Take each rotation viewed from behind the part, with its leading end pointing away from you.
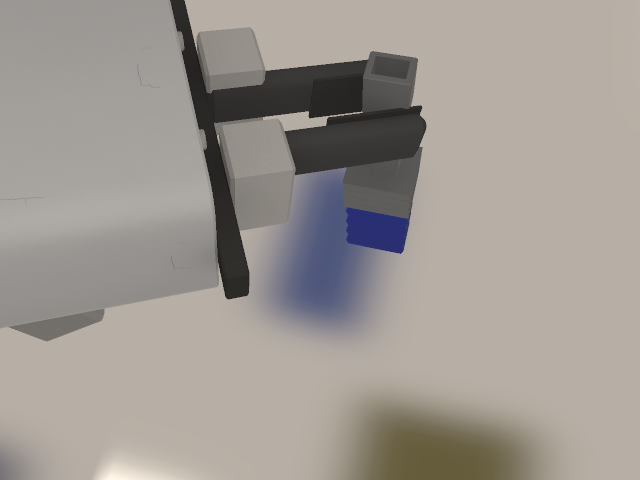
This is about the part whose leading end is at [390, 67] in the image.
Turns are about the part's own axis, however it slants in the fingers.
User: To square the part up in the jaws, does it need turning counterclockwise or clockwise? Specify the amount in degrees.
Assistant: Clockwise, 29°
